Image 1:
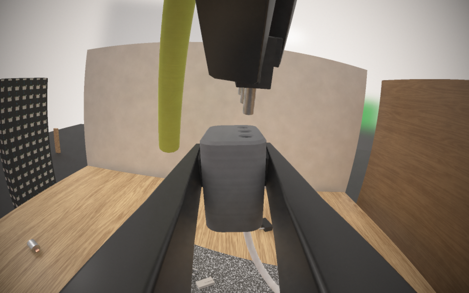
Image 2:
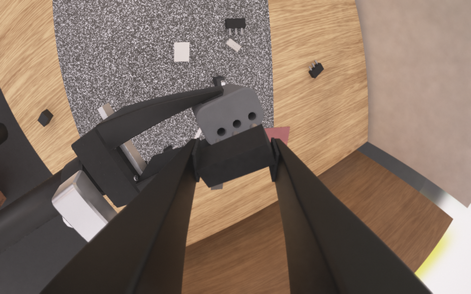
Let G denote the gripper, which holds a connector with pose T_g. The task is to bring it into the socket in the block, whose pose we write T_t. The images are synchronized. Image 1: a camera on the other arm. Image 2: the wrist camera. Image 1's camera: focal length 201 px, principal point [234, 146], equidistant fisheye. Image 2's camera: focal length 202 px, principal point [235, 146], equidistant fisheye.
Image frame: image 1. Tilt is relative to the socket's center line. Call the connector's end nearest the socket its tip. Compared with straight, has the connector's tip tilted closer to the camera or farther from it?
Farther from the camera.

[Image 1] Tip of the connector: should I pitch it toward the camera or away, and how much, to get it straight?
Toward, 19°

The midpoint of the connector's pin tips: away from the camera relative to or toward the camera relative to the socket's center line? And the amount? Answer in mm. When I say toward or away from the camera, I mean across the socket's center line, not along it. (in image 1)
toward, 6.1 mm

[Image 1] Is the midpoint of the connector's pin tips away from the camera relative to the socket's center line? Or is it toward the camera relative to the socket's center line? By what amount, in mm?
toward, 6.1 mm

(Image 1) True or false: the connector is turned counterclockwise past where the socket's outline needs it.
True

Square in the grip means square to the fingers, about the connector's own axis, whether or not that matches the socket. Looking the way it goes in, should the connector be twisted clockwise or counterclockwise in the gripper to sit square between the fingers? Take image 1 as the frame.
It should be twisted clockwise in the gripper.

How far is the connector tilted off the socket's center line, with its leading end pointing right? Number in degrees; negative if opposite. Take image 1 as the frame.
-5

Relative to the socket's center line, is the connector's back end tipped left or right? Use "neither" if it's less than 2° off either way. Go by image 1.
right
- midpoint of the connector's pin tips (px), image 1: [244, 102]
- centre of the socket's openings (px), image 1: [244, 131]
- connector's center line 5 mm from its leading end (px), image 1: [245, 92]
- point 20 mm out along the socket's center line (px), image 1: [244, 92]
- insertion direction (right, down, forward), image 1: [0.01, 0.97, 0.26]
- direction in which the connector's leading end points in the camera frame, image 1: [-0.07, 0.83, 0.56]
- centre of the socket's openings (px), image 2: [237, 124]
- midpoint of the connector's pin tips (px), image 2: [235, 134]
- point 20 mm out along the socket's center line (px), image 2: [246, 132]
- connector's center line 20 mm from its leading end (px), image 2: [235, 152]
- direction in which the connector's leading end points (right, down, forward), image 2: [0.00, -0.54, 0.84]
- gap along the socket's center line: 15.2 mm
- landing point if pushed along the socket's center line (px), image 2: [229, 127]
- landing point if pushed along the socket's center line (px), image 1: [245, 133]
